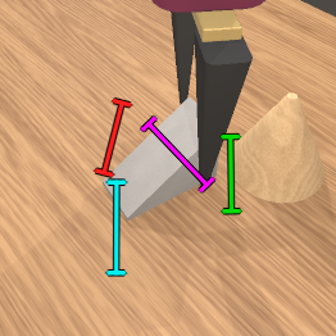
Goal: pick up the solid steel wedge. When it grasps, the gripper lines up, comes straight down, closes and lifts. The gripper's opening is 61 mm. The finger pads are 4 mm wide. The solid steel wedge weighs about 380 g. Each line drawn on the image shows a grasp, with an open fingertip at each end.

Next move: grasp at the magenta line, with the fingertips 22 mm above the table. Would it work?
Yes
